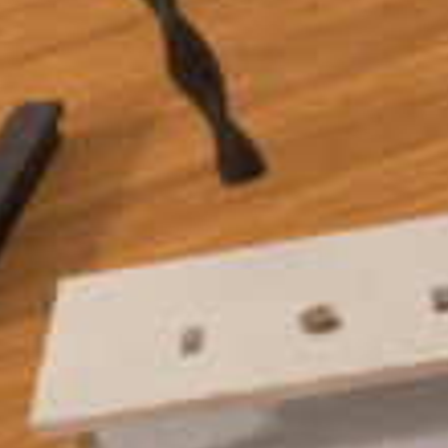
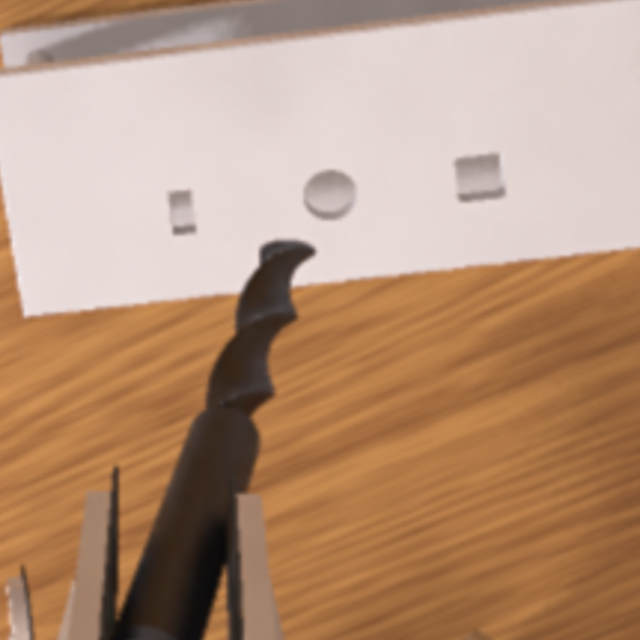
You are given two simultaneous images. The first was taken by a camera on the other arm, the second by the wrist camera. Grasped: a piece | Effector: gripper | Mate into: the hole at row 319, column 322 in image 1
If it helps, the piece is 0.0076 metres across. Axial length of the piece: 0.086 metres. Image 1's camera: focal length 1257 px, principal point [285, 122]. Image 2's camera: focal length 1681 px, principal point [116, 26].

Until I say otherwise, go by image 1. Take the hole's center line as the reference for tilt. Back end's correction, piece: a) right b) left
a
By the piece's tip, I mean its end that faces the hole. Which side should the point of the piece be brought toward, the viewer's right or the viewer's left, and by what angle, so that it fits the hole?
The viewer's left, 11°
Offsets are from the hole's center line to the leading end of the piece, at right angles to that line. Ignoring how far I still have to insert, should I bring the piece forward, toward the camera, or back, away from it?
I should bring it forward.
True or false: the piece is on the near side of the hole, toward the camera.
False
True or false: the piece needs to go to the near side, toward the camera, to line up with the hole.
True
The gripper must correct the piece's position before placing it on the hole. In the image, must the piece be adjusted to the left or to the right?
To the right
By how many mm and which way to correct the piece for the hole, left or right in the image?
6.9 mm right
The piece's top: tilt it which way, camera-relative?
Toward the camera.
